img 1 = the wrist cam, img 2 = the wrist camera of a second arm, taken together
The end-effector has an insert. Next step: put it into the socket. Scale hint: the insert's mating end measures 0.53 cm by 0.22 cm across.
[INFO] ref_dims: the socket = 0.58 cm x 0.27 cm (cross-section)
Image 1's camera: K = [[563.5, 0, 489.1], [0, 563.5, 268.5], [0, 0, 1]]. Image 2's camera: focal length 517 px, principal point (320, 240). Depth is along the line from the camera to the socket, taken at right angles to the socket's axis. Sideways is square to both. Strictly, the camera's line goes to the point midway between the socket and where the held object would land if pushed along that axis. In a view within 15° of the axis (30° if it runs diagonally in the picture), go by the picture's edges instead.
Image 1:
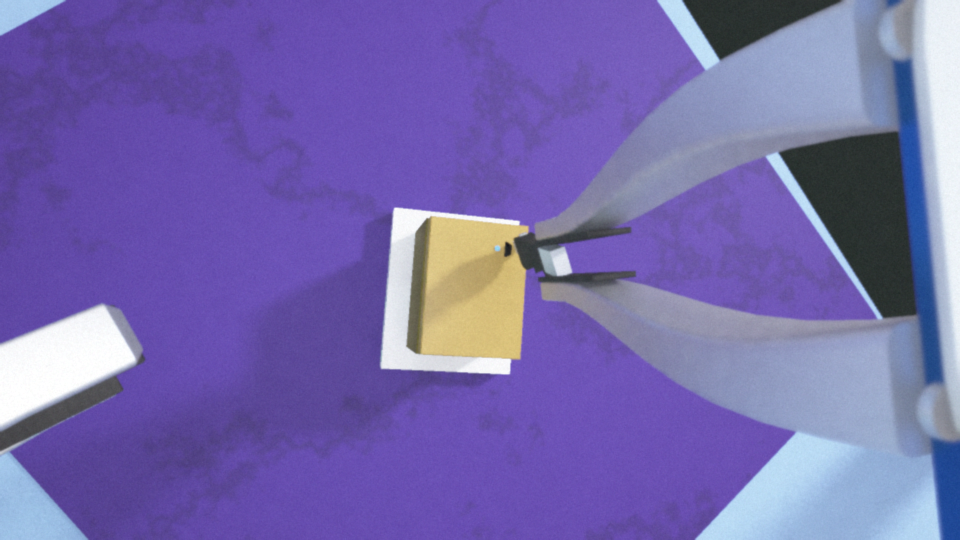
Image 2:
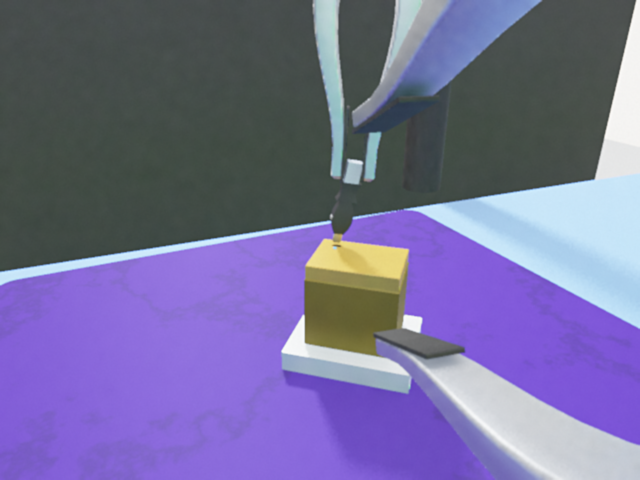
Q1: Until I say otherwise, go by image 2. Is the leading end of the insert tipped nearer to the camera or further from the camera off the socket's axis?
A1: Further
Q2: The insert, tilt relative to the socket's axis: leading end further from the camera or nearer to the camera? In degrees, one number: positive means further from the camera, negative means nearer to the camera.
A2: 3
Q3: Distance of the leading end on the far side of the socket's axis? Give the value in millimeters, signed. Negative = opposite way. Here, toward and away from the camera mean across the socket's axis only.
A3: 3
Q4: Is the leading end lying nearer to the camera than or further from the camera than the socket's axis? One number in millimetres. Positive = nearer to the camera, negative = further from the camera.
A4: -3
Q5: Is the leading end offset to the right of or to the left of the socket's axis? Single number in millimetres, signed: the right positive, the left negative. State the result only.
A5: -1
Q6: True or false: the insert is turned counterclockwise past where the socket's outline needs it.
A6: True
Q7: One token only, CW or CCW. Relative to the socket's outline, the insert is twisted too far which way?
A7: CCW
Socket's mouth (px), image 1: (508, 249)
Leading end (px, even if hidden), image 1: (516, 246)
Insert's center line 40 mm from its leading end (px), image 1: (551, 258)
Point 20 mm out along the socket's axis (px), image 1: (523, 243)
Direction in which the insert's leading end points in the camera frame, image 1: [-0.22, -0.13, 0.97]
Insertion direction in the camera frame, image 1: [-0.23, 0.07, 0.97]
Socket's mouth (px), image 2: (336, 245)
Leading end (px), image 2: (335, 241)
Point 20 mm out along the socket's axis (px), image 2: (337, 212)
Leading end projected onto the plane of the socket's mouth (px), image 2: (335, 243)
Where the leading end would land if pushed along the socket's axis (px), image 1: (515, 246)
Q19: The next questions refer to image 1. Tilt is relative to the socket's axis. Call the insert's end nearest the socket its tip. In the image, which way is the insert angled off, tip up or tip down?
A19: Tip up
